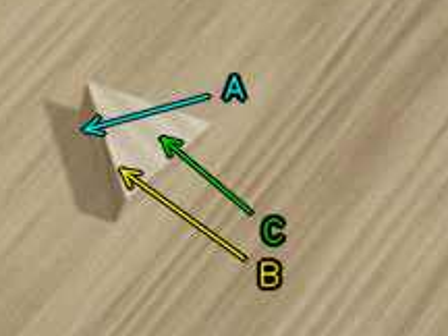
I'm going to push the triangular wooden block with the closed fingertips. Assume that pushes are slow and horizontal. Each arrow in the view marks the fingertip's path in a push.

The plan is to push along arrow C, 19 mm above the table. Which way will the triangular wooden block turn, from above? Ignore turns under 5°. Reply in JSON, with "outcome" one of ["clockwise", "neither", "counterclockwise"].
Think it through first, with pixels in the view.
The push goes from (251, 212) to (162, 138).
In the view, it goes mostly left.
The center of mass is at (135, 147). Projected to the push's height, it's at (139, 140).
The push's line passes above the center of mass.
Pushing left, above the center of mass, turns it counterclockwise.
Answer: {"outcome": "counterclockwise"}
